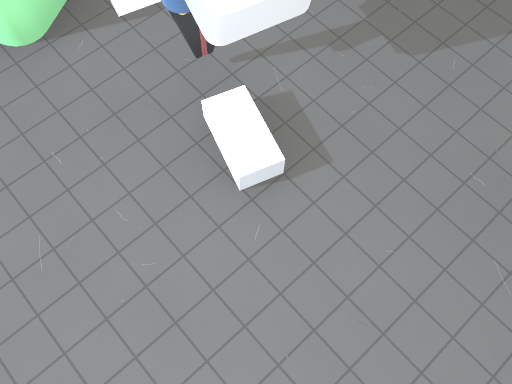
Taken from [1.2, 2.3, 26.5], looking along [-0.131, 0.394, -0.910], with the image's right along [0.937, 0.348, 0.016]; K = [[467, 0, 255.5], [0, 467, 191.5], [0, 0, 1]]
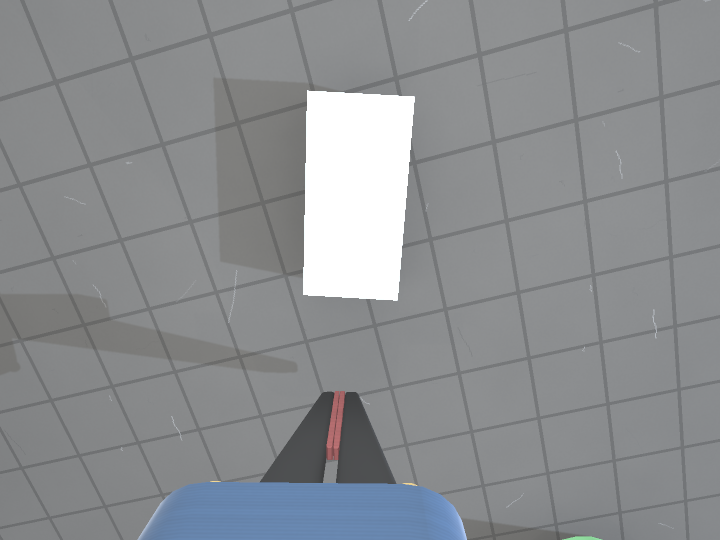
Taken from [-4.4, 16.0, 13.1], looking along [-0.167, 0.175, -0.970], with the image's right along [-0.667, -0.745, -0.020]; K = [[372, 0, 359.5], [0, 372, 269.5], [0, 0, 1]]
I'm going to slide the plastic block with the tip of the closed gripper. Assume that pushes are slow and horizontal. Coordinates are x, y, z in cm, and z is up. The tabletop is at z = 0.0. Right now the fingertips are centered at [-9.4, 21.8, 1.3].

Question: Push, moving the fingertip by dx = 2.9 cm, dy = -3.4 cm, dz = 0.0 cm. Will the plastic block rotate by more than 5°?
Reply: No.

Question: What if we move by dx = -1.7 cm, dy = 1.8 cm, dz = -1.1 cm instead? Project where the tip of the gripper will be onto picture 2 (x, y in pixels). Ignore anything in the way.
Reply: [337, 435]

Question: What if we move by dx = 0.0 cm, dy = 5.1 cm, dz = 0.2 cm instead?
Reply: [241, 477]

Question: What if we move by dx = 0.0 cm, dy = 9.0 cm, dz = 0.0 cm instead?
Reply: [175, 527]

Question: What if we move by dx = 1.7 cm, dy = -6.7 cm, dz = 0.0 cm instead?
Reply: [457, 237]

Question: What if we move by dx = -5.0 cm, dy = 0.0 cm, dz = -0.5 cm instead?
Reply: [425, 473]

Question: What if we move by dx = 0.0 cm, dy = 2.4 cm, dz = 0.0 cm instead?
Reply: [292, 434]
